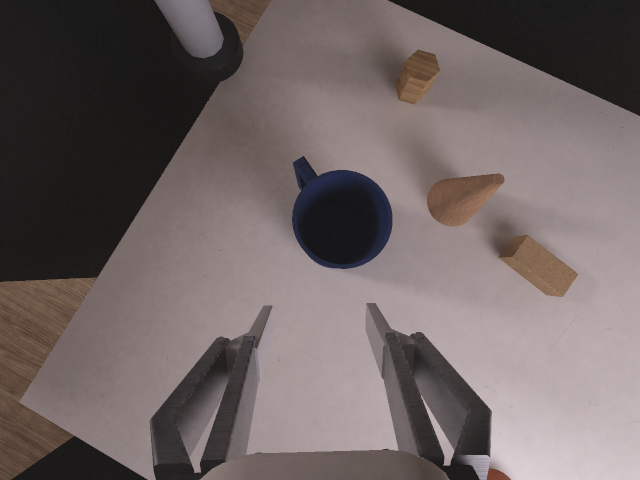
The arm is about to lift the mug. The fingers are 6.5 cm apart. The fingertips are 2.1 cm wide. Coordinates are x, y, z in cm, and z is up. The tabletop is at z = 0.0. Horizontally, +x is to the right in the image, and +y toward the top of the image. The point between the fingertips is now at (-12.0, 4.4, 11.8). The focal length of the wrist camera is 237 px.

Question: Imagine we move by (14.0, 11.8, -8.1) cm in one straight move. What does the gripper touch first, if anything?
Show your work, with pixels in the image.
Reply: Path of the gripper's tip: (319, 317) to (445, 192)
Height above the table: 11.8 cm to 3.7 cm
After 5.2 cm, a finger hits the mug at (324, 264).
Answer: The mug
